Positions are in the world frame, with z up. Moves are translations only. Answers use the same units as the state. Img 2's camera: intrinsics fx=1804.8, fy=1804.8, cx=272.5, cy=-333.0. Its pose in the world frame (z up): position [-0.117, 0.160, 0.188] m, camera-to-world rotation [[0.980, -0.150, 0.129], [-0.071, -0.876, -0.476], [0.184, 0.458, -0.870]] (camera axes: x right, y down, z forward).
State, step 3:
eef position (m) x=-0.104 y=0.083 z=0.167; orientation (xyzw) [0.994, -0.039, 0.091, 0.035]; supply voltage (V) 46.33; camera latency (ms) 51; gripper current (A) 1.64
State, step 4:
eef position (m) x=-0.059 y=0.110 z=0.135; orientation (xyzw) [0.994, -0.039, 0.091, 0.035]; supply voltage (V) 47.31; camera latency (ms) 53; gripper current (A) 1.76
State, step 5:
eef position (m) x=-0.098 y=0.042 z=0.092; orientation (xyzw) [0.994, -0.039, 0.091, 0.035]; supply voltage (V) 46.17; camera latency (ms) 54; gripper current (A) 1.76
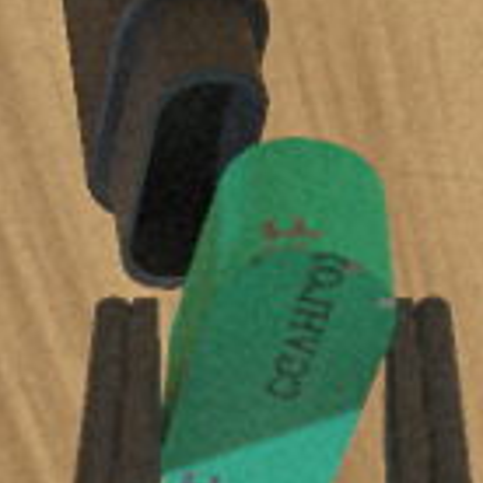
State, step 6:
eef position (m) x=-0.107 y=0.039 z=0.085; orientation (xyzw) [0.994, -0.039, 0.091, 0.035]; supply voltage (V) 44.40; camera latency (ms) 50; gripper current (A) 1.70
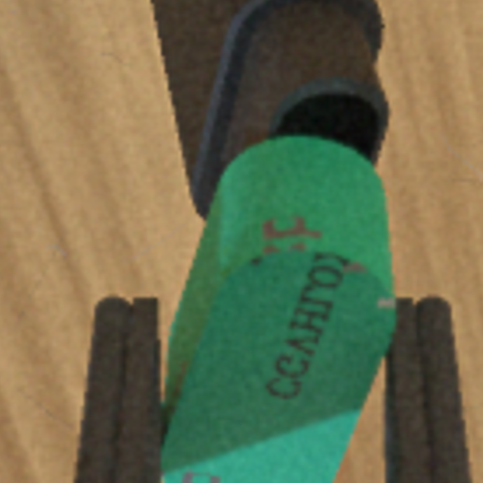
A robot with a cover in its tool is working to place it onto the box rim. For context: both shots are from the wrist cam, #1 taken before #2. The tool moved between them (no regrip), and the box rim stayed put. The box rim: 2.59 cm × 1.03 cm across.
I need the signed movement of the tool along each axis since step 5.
x=-0.009 y=-0.003 z=-0.007

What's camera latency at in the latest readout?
50 ms

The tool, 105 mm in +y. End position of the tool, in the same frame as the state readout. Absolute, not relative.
x=-0.107 y=0.144 z=0.085
